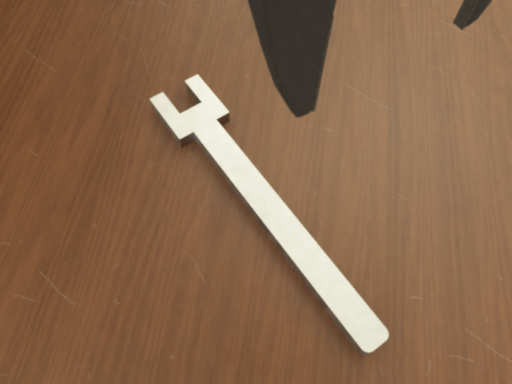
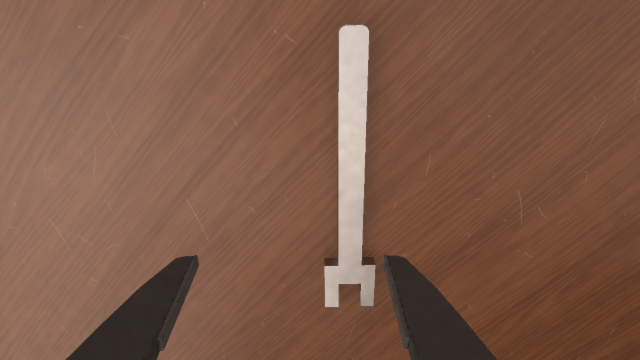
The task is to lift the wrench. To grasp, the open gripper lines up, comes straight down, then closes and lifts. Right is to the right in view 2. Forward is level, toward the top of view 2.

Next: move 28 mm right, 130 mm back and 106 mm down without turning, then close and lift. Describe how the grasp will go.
The fingers miss it, and close on air.

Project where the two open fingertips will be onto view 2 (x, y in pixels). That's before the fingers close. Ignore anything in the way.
[298, 316] and [386, 316]

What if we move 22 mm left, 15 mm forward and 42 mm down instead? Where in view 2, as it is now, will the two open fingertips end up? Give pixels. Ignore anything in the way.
[167, 172] and [317, 172]

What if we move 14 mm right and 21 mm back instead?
[244, 307] and [416, 306]

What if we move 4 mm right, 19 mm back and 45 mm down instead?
[237, 235] and [373, 235]

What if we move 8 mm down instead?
[204, 246] and [379, 245]

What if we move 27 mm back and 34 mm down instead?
[225, 262] and [366, 262]

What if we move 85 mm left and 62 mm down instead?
[53, 183] and [187, 183]

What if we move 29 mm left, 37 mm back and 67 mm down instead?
[185, 240] and [304, 240]
